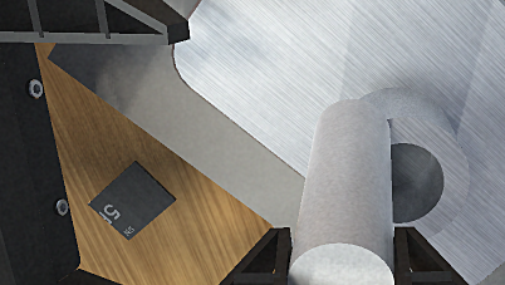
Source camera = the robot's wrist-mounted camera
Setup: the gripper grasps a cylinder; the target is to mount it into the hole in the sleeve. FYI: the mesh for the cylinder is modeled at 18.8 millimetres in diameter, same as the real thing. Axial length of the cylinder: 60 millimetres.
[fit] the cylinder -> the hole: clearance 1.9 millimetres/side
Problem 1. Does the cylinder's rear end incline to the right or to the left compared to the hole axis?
left
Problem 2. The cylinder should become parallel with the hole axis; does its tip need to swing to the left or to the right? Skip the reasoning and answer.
left
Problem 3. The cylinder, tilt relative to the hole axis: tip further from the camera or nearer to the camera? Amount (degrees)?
6 degrees nearer
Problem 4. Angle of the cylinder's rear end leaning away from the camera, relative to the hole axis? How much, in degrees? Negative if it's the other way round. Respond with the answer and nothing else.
6
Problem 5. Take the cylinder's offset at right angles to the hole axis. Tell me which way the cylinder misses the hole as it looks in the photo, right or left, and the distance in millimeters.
Left, 10 millimeters
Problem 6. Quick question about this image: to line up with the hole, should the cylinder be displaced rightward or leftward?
It should be displaced rightward.
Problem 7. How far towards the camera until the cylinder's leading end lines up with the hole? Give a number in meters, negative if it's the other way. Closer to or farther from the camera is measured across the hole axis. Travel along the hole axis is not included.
-0.016
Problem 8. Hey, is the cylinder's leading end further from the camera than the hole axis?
no
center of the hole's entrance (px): (400, 184)
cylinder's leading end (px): (352, 134)
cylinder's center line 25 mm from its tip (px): (348, 185)
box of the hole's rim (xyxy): [357, 143, 443, 223]
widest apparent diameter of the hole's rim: 87 px
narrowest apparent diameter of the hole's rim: 79 px
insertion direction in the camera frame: [0.00, -0.51, 0.86]
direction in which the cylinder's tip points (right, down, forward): [0.05, -0.61, 0.79]
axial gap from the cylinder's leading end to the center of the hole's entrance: 0.001 m
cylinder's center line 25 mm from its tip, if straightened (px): (354, 173)
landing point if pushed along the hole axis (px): (352, 133)
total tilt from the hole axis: 8 degrees
